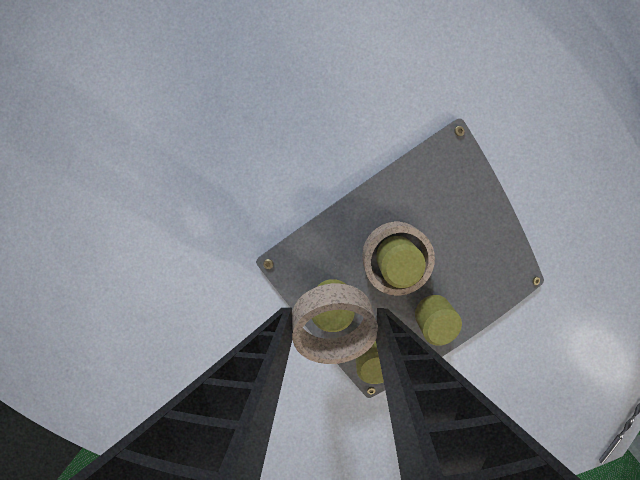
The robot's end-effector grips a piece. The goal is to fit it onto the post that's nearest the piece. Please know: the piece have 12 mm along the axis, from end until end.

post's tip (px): [332, 314]
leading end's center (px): [332, 315]
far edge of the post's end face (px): [332, 330]
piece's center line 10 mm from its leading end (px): [335, 332]
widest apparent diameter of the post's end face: 36 px
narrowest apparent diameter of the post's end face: 32 px
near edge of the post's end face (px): [332, 298]
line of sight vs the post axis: 26°
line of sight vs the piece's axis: 42°
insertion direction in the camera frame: [0.05, -0.22, 0.98]
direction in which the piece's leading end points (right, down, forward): [-0.08, -0.47, 0.88]
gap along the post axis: 9.9 mm
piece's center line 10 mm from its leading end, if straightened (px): [331, 326]
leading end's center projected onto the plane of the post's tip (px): [332, 305]

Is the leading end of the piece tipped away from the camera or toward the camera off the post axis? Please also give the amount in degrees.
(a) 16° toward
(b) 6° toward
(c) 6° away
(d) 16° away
a

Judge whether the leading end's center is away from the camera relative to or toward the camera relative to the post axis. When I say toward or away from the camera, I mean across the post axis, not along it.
toward

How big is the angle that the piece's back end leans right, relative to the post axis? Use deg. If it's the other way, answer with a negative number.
7
